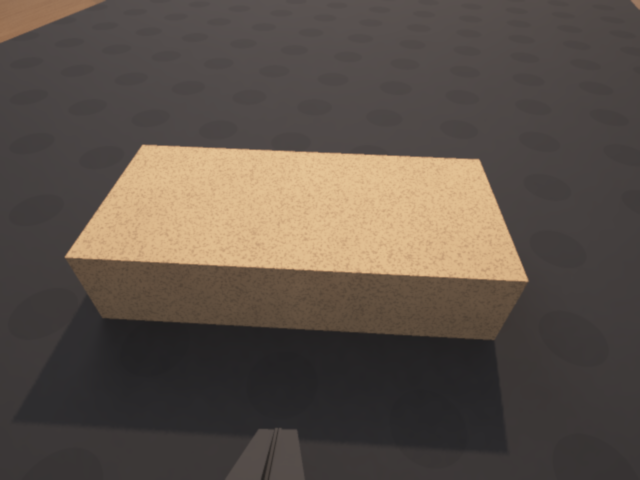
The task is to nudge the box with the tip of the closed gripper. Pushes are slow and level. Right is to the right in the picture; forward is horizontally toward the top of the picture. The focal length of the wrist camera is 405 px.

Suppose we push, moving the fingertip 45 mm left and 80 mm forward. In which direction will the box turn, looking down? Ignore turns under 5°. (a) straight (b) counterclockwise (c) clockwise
c

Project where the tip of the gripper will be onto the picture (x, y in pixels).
(182, 235)
